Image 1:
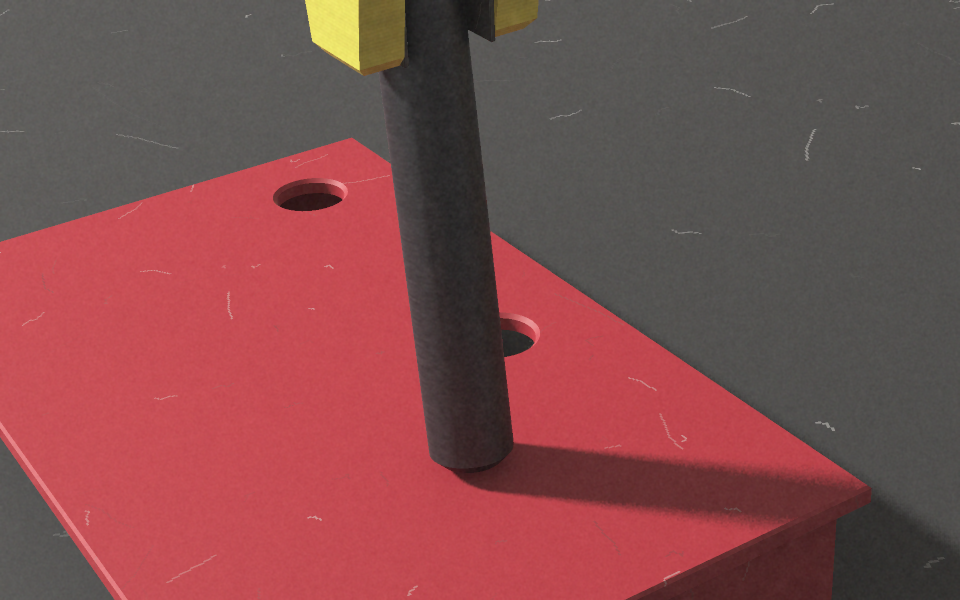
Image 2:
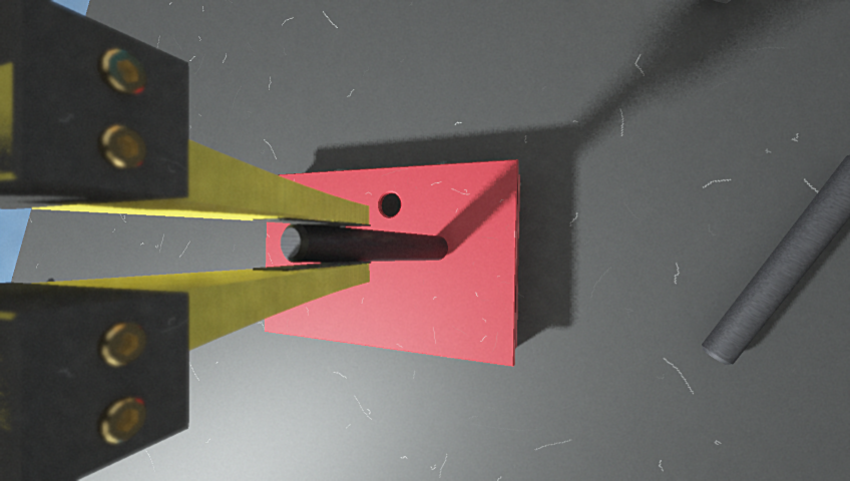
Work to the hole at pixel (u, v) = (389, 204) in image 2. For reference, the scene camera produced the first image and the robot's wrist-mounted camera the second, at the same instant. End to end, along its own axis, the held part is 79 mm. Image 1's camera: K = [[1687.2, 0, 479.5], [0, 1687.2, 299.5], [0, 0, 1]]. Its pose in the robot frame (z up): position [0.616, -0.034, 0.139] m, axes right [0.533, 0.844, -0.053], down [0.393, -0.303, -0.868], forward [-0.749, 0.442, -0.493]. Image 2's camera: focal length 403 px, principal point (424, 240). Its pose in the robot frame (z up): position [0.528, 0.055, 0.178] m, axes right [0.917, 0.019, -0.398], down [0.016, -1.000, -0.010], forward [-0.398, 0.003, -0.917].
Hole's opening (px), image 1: (495, 334)
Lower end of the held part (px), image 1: (472, 458)
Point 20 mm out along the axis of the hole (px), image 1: (488, 207)
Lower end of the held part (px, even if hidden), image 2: (438, 248)
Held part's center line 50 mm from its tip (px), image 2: (362, 245)
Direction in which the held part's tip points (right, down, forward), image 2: [0.52, 0.03, 0.85]
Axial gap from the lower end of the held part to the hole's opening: 0.7 mm
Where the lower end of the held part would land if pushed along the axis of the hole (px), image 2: (439, 248)
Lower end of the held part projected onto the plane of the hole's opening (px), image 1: (473, 462)

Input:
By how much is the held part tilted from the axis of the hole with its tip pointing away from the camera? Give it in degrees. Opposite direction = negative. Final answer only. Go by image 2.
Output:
-8

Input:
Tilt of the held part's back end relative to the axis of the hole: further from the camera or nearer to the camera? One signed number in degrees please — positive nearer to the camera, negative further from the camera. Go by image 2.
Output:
-8

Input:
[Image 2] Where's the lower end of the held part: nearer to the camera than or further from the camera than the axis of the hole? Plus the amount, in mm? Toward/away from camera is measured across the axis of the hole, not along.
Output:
Nearer, 26.2 mm

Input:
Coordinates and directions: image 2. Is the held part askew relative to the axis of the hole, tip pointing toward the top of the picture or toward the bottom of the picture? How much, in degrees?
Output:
Down, 1°

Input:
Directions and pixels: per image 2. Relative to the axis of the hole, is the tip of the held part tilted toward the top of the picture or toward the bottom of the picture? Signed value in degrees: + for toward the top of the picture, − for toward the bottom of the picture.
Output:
-1
